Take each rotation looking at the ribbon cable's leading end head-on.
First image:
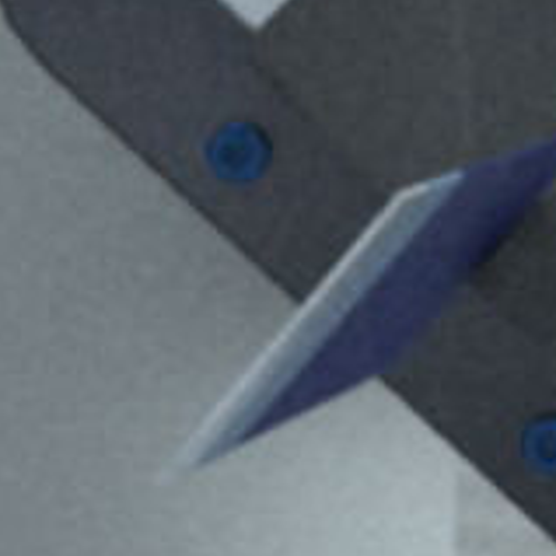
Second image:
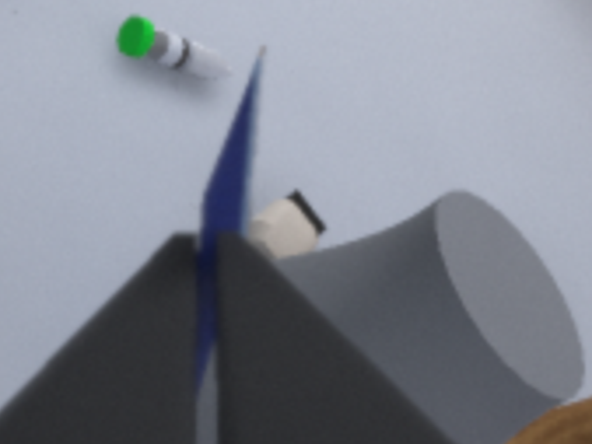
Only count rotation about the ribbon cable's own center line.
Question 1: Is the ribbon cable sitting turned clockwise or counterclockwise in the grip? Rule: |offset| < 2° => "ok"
Counterclockwise
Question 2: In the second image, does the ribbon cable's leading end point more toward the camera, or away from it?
Away
